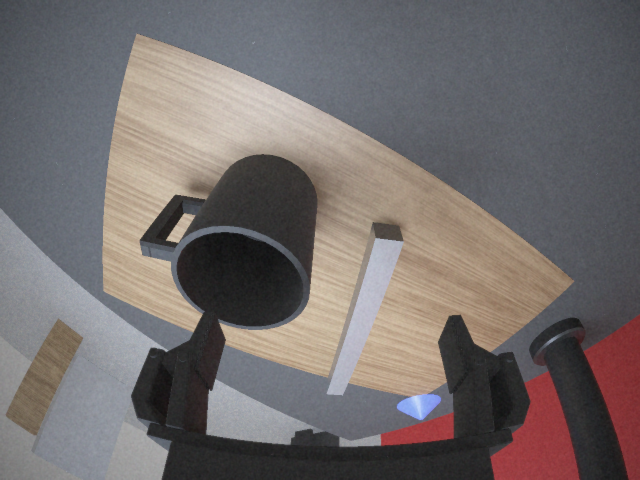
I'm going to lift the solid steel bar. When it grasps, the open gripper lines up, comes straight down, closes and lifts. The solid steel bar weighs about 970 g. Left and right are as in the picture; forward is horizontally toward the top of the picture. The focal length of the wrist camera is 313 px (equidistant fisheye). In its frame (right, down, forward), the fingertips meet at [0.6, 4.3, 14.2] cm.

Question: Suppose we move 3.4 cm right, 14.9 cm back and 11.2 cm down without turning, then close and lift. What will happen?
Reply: It's held firmly, and lifts cleanly.
